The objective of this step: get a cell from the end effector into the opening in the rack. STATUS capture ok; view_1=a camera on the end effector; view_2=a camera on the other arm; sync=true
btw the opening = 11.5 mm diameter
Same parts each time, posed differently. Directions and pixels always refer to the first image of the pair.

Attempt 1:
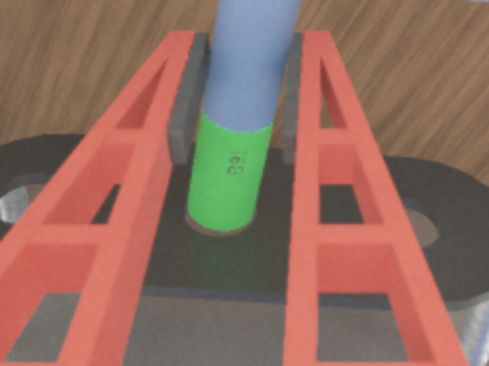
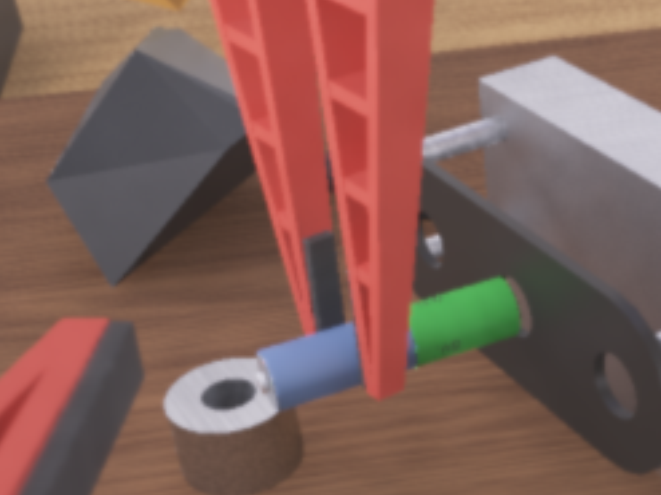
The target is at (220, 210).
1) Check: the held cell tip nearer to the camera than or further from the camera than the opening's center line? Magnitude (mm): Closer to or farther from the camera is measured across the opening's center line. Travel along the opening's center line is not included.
0 mm

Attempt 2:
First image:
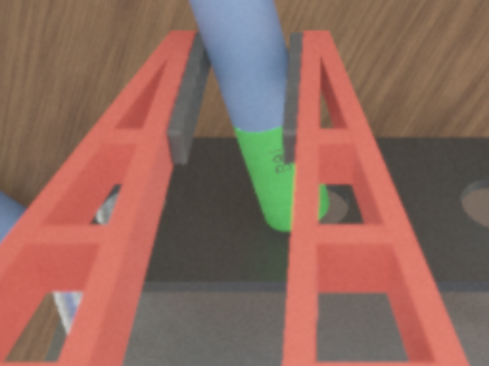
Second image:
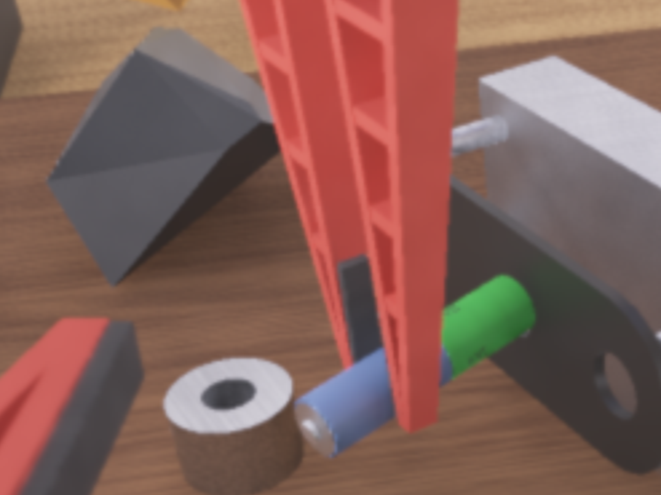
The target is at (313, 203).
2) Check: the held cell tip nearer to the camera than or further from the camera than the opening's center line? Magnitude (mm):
2 mm nearer

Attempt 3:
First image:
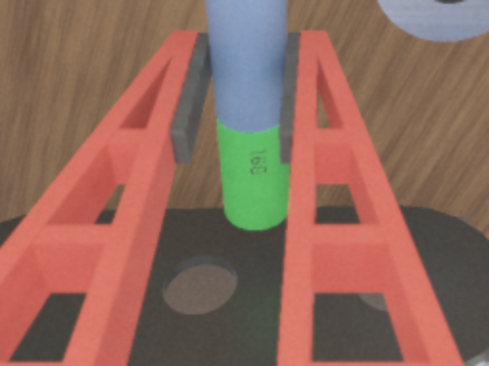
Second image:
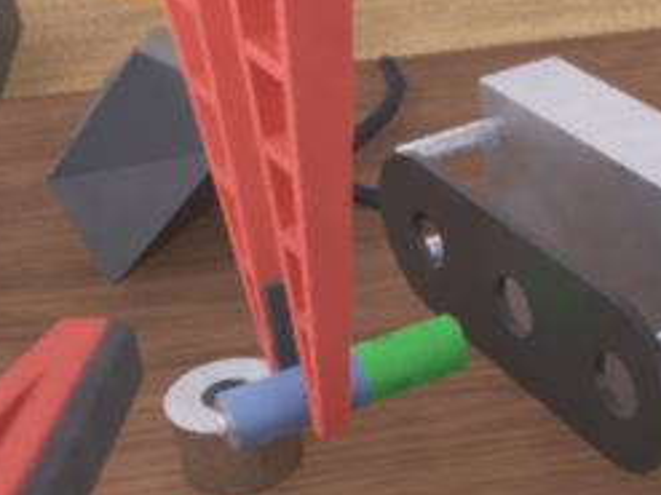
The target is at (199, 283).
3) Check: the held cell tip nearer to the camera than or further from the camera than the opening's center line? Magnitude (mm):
7 mm further

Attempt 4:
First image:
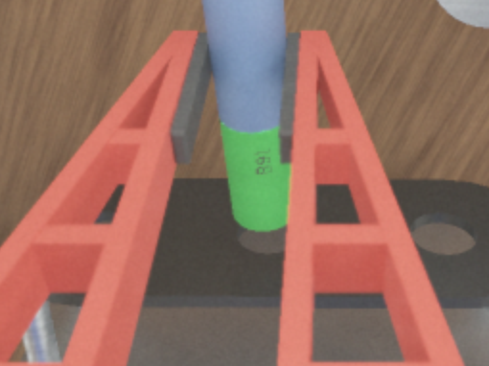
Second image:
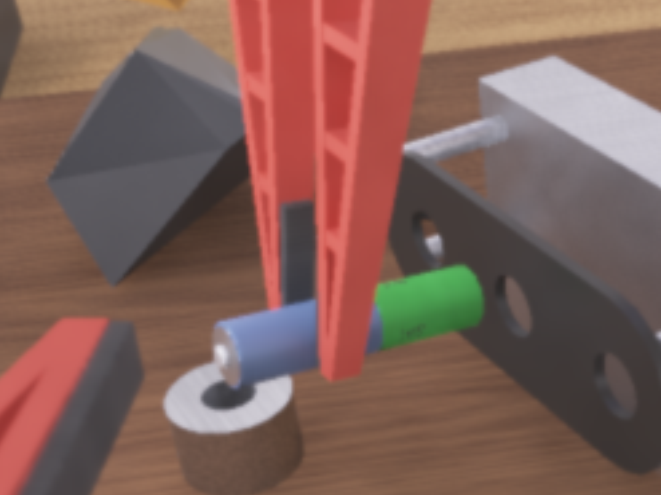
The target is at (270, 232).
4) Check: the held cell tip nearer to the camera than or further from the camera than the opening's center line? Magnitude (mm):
6 mm nearer

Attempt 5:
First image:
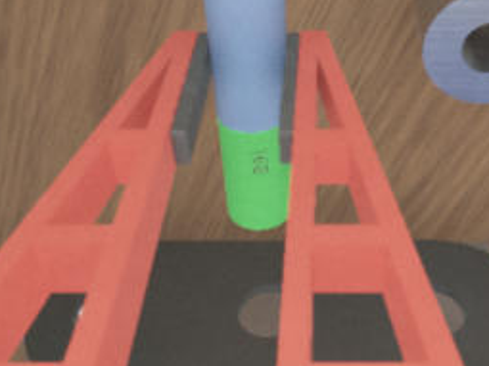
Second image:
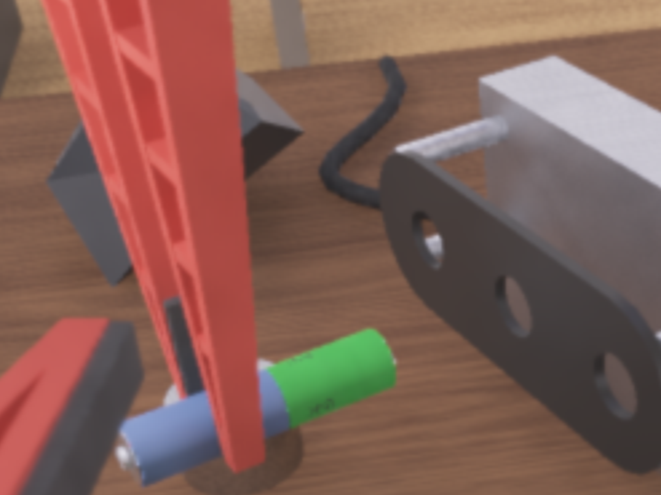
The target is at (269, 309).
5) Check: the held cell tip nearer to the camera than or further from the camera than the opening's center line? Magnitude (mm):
0 mm
